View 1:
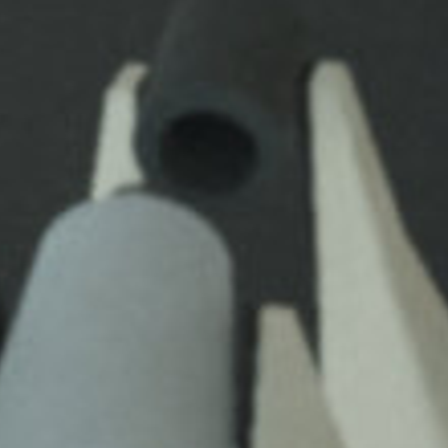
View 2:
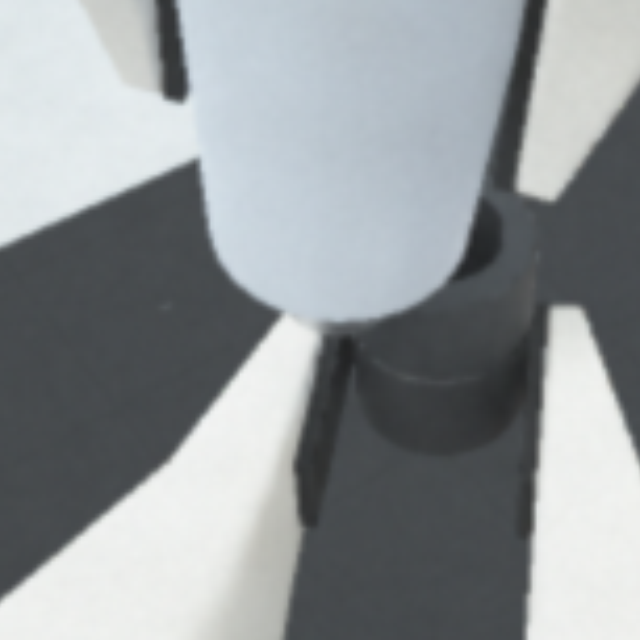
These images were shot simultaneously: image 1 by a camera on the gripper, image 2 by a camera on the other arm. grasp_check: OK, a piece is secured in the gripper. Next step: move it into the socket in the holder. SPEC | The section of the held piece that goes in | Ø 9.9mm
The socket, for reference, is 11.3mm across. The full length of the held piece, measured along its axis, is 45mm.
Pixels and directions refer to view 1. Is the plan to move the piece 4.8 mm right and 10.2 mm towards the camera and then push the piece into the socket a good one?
No. Tilt the piece's rear end 5 deg left, pivoting on its tip. Then make that move, and slide it straight in.
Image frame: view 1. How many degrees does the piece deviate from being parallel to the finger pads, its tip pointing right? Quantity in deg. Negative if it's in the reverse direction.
0
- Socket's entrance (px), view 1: (208, 153)
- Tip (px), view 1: (144, 214)
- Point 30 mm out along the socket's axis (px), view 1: (155, 348)
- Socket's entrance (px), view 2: (441, 232)
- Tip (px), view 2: (336, 290)
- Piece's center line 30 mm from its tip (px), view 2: (352, 27)
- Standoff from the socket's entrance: 0.6 mm
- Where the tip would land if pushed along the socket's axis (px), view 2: (337, 295)
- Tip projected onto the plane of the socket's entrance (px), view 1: (145, 210)
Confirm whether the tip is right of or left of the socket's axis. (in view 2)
Left
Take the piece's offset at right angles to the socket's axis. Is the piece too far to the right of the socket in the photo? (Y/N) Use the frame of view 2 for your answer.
N
